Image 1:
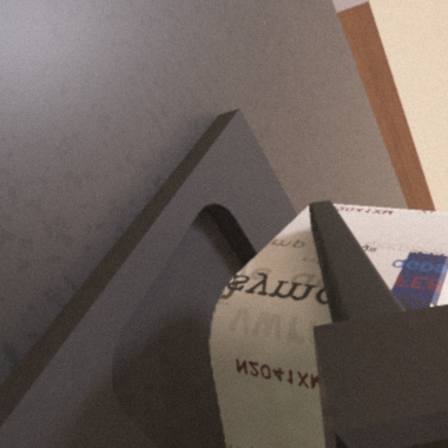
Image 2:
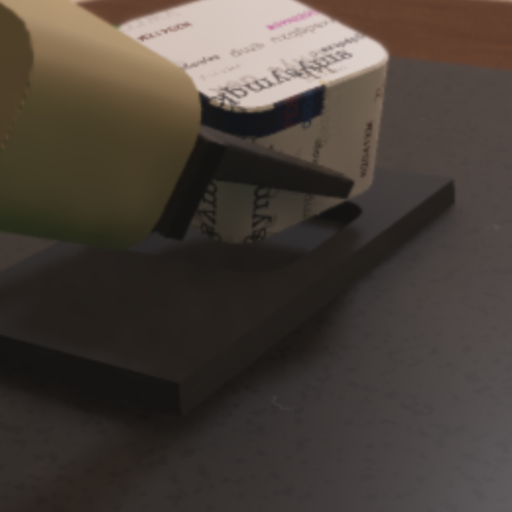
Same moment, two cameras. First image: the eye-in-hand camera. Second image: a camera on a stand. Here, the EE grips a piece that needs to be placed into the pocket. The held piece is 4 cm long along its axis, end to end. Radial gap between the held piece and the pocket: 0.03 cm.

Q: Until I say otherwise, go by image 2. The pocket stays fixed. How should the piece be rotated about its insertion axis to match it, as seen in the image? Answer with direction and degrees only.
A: counterclockwise 16 degrees

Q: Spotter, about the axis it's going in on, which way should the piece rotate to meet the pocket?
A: Counterclockwise

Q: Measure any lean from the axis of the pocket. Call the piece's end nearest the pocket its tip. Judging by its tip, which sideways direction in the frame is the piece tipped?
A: Left

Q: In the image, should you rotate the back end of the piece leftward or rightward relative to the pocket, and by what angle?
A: Leftward, 6°

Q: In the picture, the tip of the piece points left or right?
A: left

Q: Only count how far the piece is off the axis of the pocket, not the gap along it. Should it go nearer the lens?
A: No

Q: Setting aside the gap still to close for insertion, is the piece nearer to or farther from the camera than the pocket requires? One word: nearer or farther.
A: nearer

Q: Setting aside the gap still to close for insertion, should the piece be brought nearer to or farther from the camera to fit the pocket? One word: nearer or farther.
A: farther

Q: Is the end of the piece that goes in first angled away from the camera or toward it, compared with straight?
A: away

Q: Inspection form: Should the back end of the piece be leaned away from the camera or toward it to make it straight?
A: The back end should be leaned 14° away from the camera.

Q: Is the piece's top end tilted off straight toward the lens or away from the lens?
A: Toward the lens, 14 degrees.

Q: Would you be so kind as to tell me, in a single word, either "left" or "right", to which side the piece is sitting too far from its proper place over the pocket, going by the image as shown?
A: right

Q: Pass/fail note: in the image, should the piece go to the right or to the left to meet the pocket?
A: To the left

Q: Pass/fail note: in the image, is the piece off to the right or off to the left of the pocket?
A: Off to the right
